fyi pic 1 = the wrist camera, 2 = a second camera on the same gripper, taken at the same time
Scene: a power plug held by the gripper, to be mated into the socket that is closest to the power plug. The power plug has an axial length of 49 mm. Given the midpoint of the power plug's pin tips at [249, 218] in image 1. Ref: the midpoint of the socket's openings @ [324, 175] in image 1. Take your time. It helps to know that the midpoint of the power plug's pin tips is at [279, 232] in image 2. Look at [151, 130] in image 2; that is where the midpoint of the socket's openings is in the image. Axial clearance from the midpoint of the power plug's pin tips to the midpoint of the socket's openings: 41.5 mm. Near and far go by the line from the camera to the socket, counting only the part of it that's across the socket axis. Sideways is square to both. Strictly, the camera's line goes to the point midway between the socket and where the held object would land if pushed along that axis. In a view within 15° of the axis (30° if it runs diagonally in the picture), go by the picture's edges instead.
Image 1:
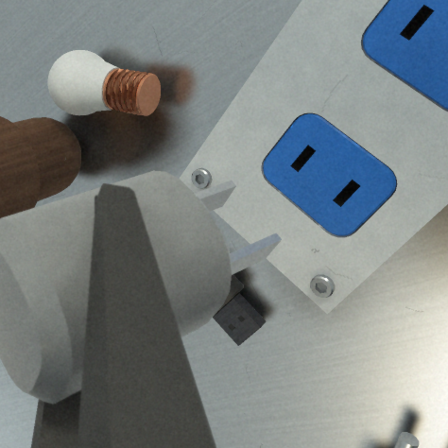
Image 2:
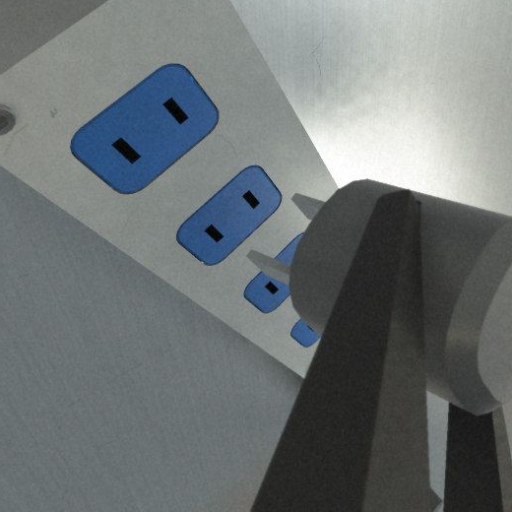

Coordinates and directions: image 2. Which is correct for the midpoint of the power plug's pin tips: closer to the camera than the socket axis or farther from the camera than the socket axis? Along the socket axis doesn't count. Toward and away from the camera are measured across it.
Farther
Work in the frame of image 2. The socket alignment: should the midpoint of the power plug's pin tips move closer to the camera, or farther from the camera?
Closer
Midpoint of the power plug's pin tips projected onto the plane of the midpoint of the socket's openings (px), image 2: [161, 127]
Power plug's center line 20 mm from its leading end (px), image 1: [166, 252]
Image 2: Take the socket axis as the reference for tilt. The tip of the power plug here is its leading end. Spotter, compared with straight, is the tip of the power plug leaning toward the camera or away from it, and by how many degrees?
Away from the camera, 13°
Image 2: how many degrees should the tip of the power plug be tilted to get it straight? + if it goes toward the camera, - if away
+13°
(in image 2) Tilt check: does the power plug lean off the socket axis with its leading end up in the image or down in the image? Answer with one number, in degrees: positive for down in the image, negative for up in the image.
14
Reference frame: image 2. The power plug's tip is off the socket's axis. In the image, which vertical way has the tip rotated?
Down
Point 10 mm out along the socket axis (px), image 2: [176, 153]
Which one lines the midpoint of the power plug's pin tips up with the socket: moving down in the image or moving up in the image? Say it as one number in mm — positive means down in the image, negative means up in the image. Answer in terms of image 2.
1.8
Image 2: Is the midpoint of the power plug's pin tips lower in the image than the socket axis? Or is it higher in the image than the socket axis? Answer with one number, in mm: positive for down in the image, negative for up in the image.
-1.8
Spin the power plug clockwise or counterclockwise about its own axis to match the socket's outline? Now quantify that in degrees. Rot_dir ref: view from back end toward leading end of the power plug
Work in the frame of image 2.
1 degree counterclockwise
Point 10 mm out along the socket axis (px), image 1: [310, 186]
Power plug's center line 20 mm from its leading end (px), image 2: [360, 263]
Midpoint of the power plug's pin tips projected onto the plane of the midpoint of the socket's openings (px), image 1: [320, 167]
